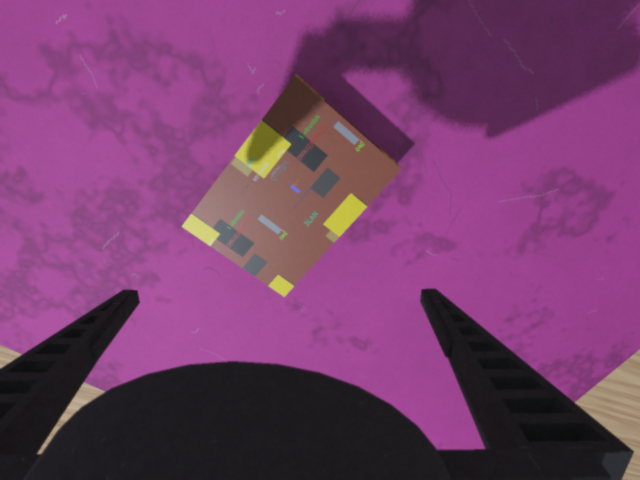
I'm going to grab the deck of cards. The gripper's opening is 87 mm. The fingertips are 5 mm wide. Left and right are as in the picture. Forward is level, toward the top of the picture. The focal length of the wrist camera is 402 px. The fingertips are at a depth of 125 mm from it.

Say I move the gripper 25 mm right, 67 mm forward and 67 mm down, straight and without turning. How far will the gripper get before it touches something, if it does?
All the way

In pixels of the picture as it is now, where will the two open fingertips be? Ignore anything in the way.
(239, 60) and (458, 61)

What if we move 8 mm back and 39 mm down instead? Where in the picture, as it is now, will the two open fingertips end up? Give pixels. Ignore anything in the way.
(180, 261) and (395, 261)

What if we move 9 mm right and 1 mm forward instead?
(168, 291) and (449, 290)

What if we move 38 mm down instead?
(177, 244) and (396, 244)

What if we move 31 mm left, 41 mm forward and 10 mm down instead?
(20, 155) and (321, 156)
